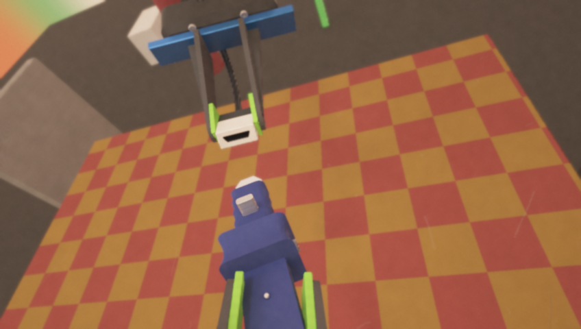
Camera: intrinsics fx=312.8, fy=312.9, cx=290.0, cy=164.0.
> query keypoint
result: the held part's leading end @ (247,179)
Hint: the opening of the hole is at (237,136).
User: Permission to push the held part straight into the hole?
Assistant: Not yet. Tilt the held part's rear end 6° left and 2° away from the camera, pivoting on its leading end. Roll it 4° clockwise, as seen from its rear end. Move the held part 6.4 mm left and 11.4 mm towards the camera. Then guide it straight in.
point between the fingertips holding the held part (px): (273,284)
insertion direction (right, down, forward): [-0.10, -0.54, 0.83]
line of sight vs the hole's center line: 28°
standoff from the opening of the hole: 22.7 mm
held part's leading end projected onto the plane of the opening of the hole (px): (248,155)
